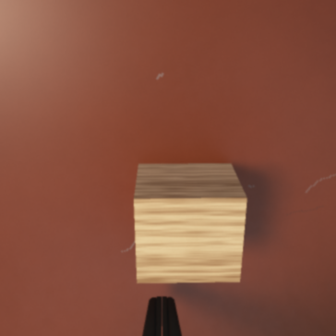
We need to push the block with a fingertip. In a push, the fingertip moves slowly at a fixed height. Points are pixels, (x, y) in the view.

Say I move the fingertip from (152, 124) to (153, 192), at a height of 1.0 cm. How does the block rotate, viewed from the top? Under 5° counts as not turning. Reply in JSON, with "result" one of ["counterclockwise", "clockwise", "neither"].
{"result": "counterclockwise"}

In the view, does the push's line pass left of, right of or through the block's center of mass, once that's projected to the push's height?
Left of it

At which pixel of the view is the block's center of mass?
(186, 219)

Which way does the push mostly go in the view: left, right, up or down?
down
